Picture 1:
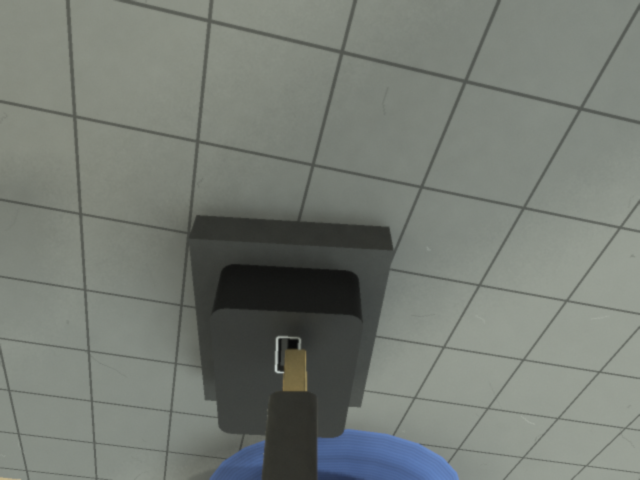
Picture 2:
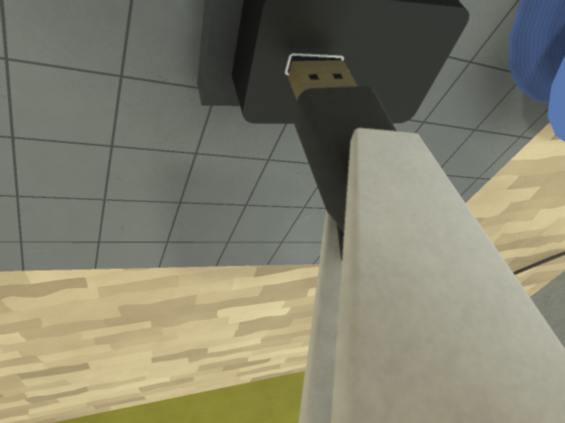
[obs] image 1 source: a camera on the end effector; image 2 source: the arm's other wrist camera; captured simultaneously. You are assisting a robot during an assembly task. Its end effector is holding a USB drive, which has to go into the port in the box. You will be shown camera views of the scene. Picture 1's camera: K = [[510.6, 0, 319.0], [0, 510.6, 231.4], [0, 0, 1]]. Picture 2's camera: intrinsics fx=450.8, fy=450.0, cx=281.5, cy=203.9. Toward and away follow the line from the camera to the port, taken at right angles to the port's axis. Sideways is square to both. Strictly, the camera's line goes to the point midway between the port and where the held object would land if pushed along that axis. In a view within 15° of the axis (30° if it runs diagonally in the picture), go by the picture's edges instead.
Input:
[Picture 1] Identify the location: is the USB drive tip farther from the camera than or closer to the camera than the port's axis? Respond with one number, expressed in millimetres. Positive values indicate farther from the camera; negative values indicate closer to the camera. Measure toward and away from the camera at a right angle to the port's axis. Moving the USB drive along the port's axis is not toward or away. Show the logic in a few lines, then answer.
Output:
Picture 1: leading end at (296, 366), port at (287, 355)
Picture 2: leading end at (315, 68), port at (314, 65)
Let g be the gap along the axis, d the offset away from picture 1's camera, and s the offset to the right in picture 1
s ≈ 2.1 mm
In picture 1 it looks 2.3 mm out along the axis: 0.77 g + 0.63 d - 0.01 s = 2.3
In picture 2 it looks -0.1 mm across the axis (right is positive): 0.81 d + 0.59 s = -0.1
Solving: g = 4.4 mm, d = -1.7 mm
Answer: -1.7

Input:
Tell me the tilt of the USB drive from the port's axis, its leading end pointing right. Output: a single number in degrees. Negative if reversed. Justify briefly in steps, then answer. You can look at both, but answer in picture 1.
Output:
Leading end at (296, 366)
20 mm back along its center line: (292, 449)
If it were straight, that would be at (292, 449)
The difference has a component of 0.0 px right
At about 5.12 px/mm, that's 0.0 / 5.12 = 0.0 mm
Its tail end leans asin(0.0 / 20) = 0° that way
Answer: 0

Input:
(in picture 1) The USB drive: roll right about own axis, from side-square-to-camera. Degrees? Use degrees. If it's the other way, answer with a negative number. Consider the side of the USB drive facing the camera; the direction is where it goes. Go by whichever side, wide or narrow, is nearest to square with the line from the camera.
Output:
-3

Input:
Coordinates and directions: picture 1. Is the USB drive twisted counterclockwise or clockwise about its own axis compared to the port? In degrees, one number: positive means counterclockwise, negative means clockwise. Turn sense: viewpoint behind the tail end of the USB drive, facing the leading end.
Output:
4

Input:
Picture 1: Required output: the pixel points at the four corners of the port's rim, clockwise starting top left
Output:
(278, 337), (299, 338), (296, 372), (276, 371)

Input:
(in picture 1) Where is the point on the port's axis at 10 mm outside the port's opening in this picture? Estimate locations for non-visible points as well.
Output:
(285, 391)

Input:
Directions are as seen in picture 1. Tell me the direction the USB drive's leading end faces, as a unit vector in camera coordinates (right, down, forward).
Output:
[0.00, -0.60, 0.80]

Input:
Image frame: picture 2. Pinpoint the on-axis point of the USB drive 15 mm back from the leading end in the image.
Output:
(337, 115)

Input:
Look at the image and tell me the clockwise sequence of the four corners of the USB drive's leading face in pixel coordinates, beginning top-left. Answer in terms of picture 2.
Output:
(290, 60), (343, 59), (338, 76), (287, 78)

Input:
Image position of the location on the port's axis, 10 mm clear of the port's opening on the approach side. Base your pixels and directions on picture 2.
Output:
(327, 93)

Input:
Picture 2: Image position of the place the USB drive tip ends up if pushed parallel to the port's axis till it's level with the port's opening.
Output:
(310, 57)

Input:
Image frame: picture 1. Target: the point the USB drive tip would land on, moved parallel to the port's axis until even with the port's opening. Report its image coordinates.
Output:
(296, 351)

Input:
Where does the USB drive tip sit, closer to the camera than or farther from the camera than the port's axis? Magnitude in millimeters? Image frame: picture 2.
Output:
2.7 mm closer

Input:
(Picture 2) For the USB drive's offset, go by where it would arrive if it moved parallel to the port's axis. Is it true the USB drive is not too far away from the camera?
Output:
Yes
